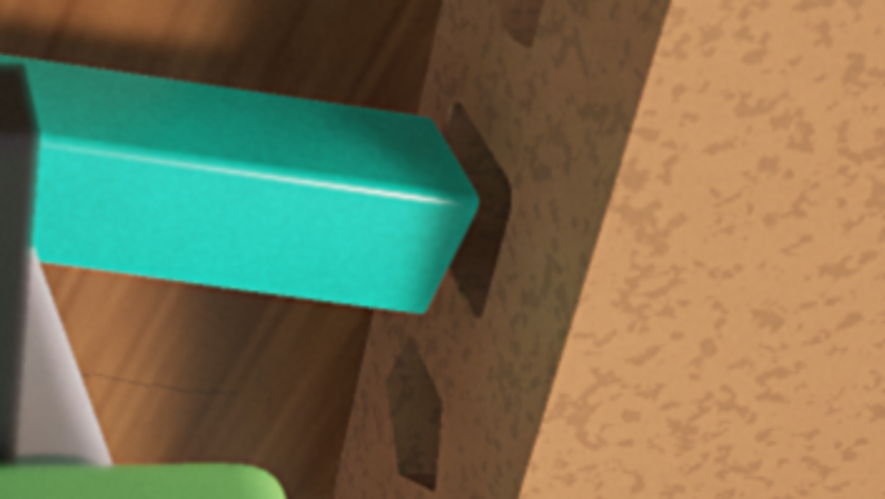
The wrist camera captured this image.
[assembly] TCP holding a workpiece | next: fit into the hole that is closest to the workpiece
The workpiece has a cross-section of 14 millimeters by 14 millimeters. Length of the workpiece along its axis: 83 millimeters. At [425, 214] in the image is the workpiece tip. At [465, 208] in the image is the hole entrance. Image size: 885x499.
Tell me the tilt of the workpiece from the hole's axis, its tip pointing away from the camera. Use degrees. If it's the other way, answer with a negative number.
7
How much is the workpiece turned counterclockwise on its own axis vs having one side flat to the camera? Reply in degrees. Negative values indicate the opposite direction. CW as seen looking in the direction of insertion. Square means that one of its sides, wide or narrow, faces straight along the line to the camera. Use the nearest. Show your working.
Across its tip, its midline runs from [398, 270] to [453, 155]
Square to the camera, that would run from [416, 287] to [434, 141]
So it's rolled about 34° clockwise
Final answer: -34
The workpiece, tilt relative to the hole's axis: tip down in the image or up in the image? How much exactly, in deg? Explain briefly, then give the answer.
Tip at [425, 214]
30 mm back along its center line: [119, 171]
If it were straight, that would be at [108, 219]
The difference has a component of 47.9 px up in the image
At about 10.66 px/mm, that's 47.9 / 10.66 = 4.5 mm
Its tail end leans asin(4.5 / 30) = 9° that way, so its tip points down in the image
Final answer: Down, 9°
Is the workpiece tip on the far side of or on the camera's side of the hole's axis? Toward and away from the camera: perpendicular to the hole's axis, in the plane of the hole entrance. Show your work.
Tip at [425, 214], hole at [465, 208]
Gap along the axis ≈ 5.1 mm
Pushed straight in, it lands at [479, 213]
Its miss has a component of 13.7 px towards the camera
Scale that way ≈ 4.23 px/mm
Offset = 13.7 / 4.23 = 3.2 mm
Final answer: Camera's side
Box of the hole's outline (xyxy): [423, 93, 514, 325]
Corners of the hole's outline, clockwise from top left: [453, 93], [514, 191], [478, 325], [423, 222]
